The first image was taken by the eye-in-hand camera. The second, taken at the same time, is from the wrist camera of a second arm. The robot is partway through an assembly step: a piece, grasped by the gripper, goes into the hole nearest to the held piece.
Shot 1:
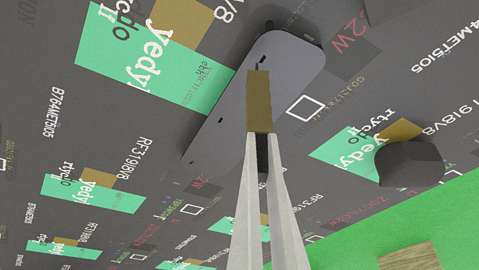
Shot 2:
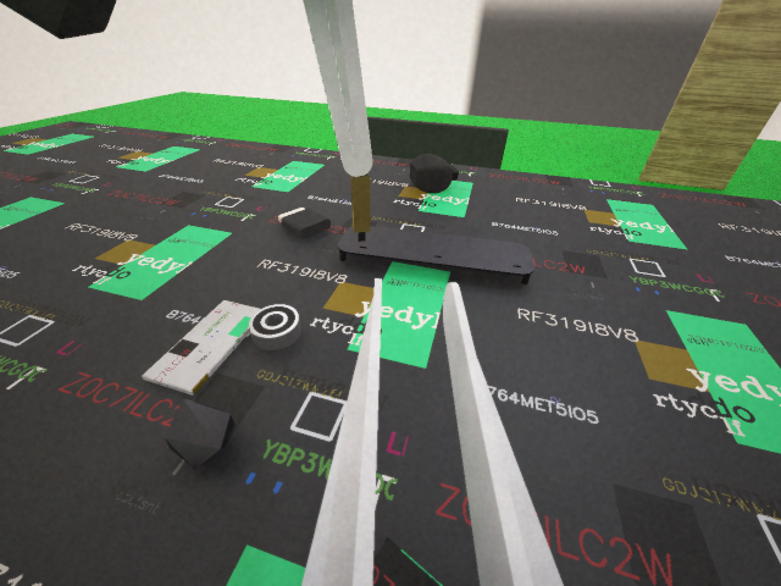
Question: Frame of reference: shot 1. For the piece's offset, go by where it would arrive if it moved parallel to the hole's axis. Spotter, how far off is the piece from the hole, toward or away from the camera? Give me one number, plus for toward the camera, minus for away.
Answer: +3 mm
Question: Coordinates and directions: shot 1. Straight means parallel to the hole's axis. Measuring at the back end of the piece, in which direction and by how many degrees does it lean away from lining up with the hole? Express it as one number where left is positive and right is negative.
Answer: +2°
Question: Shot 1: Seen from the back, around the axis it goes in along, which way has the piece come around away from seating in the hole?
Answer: Counterclockwise
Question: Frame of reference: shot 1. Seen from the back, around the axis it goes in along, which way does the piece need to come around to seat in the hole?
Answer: Clockwise
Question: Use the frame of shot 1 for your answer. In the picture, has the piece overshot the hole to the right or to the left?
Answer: It has overshot to the left.
